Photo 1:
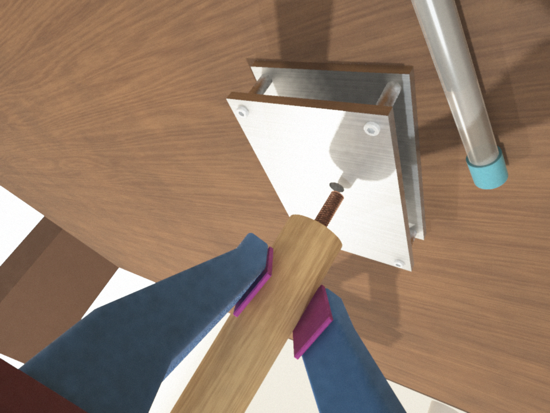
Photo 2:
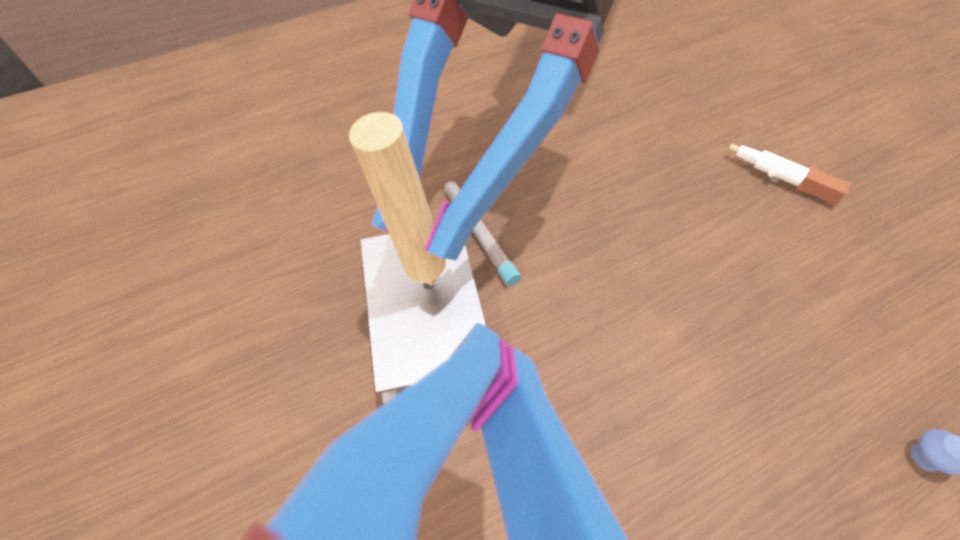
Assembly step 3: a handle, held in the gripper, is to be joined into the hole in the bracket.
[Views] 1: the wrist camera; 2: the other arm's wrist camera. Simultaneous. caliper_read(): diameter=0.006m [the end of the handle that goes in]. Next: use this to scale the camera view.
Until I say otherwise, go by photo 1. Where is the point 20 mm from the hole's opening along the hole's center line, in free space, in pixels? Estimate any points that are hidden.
[315, 227]
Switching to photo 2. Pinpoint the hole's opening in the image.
[428, 284]
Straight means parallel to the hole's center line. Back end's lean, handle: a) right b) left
b
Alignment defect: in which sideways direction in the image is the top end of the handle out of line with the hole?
Left
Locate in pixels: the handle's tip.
[431, 280]
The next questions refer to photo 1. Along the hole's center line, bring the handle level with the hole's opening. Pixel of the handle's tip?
[341, 188]
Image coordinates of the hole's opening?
[336, 187]
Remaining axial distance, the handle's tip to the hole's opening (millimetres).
3 mm
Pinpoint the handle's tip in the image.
[337, 194]
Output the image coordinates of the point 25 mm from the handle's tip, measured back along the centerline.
[306, 246]
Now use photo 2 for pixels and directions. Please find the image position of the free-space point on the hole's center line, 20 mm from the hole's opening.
[424, 265]
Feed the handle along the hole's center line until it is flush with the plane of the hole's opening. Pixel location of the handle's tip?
[431, 283]
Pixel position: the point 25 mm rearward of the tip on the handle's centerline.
[422, 257]
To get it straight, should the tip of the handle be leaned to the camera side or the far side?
Lean it 2° to the camera side.
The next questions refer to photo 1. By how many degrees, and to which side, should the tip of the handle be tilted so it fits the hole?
3° to the left
